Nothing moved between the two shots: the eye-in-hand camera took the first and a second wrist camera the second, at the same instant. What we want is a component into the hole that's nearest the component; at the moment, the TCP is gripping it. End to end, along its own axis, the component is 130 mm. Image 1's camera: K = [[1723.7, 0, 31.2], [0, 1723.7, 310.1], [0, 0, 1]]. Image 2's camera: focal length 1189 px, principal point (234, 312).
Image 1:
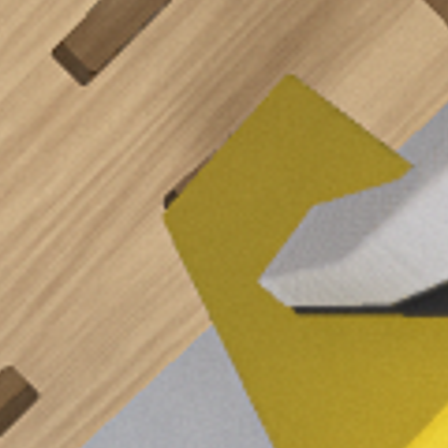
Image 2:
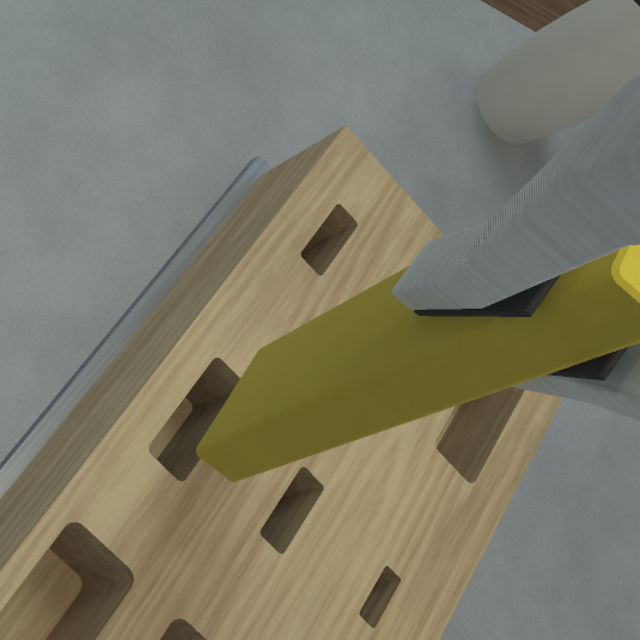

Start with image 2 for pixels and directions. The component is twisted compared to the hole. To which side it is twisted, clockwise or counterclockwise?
Counterclockwise
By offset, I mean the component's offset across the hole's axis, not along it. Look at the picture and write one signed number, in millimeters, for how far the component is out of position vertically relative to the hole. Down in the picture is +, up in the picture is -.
+2.3 mm
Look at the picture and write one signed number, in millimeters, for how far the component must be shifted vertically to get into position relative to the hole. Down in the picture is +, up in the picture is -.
-2.3 mm
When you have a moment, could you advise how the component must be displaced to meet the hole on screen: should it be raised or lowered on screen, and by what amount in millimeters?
Raised, 2.3 mm
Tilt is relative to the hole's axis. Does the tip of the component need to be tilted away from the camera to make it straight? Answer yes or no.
no
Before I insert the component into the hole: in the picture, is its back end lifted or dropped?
Lifted
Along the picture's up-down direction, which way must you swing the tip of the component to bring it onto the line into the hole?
Upward
